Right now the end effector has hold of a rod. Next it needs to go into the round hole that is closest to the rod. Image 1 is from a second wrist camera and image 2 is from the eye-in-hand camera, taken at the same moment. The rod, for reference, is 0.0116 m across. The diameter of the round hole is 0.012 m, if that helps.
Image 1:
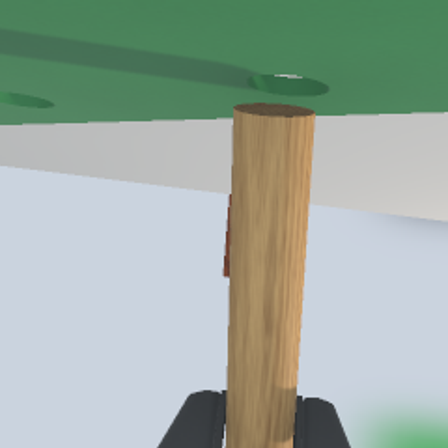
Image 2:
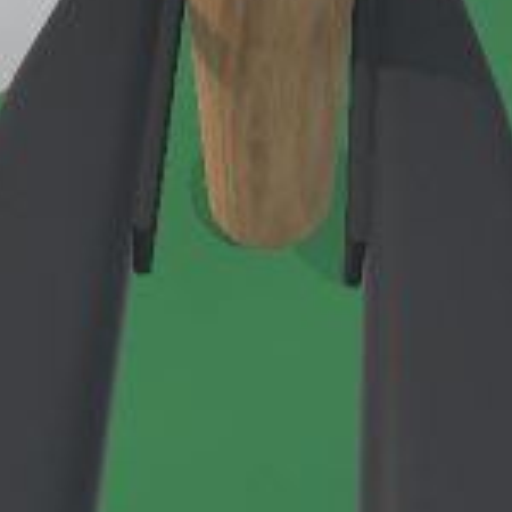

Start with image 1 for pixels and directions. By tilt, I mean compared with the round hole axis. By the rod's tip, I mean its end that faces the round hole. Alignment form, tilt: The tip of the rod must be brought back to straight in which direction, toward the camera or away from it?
The tip must be brought back 20.8° away from the camera.

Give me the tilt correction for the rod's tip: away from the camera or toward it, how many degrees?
Away from the camera, 20.8°

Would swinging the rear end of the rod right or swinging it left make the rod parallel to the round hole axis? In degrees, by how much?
1.8° left

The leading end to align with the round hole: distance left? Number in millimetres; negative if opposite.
-1.6

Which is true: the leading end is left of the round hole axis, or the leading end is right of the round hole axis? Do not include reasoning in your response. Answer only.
Left
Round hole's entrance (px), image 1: (287, 86)
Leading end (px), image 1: (274, 109)
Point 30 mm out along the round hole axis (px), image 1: (270, 297)
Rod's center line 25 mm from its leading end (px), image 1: (267, 273)
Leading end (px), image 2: (270, 186)
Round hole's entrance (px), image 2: (253, 182)
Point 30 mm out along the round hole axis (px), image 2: (250, 218)
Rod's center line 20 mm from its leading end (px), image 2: (270, 118)
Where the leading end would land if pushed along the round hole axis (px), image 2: (270, 182)
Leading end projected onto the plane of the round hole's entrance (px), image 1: (276, 85)

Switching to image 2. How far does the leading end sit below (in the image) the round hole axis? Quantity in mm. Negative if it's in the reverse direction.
0.0
